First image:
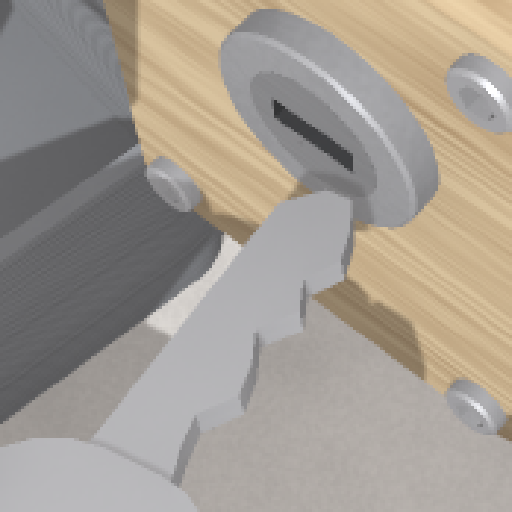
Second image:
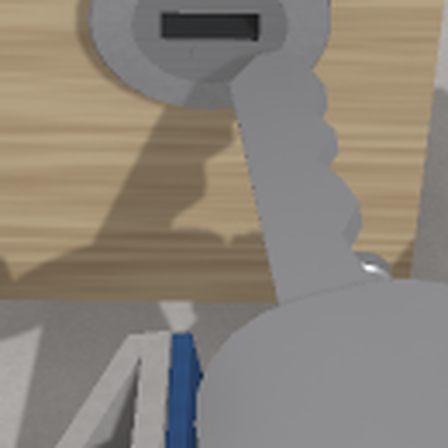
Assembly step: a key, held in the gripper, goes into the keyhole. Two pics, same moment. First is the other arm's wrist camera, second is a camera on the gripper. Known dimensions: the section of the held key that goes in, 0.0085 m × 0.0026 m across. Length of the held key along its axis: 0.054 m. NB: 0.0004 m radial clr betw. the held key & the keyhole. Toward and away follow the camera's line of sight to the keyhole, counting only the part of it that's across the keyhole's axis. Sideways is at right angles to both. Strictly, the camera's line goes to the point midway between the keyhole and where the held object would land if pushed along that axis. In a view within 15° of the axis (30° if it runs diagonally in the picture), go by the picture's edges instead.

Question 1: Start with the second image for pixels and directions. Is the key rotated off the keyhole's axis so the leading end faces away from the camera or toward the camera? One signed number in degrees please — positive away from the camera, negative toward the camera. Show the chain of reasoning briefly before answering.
Leading end at (272, 63)
30 mm back along its center line: (336, 305)
If it were straight, that would be at (272, 343)
The difference has a component of 31.2 px toward the camera
At about 8.29 px/mm, that's 31.2 / 8.29 = 3.8 mm
Its back end leans asin(3.8 / 30) = 7° that way, so its leading end points away from the camera
=> 7
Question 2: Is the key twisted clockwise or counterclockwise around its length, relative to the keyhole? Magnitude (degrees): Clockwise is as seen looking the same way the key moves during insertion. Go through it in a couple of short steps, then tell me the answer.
Across its leading end, its midline runs from (258, 66) to (285, 60)
Matched to the keyhole, that would run from (258, 64) to (286, 62)
So it's rolled about 10° counterclockwise
=> 10 deg counterclockwise
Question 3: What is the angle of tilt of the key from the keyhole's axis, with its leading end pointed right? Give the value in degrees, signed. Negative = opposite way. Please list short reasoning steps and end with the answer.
Leading end at (272, 63)
30 mm back along its center line: (336, 305)
If it were straight, that would be at (272, 343)
The difference has a component of 62.0 px right
At about 13.07 px/mm, that's 62.0 / 13.07 = 4.7 mm
Its back end leans asin(4.7 / 30) = 9° that way, so its leading end points left
=> -9
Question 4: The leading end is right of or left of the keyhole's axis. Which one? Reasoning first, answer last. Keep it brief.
Leading end at (272, 63), keyhole at (209, 26)
Gap along the axis ≈ 3.2 mm
Pushed straight in, it lands at (272, 38)
Its miss has a component of 62.8 px right
Scale that way ≈ 10.73 px/mm
Offset = 62.8 / 10.73 = 5.9 mm
=> Right
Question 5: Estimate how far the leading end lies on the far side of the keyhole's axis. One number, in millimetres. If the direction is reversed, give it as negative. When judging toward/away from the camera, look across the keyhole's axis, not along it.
1.4
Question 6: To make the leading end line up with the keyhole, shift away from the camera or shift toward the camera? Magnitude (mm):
1.4 mm toward
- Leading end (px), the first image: (340, 205)
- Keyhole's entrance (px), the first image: (313, 135)
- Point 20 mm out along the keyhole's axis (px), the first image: (154, 295)
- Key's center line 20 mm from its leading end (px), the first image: (210, 376)
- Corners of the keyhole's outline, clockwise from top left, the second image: (159, 12), (260, 14), (259, 40), (159, 38)
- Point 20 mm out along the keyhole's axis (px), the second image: (202, 194)
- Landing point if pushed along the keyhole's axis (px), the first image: (365, 179)
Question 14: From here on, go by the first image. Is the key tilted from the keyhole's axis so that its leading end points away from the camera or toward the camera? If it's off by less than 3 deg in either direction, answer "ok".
Away
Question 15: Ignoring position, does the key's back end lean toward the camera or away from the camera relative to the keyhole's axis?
Toward
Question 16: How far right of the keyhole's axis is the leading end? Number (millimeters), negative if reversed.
5.9
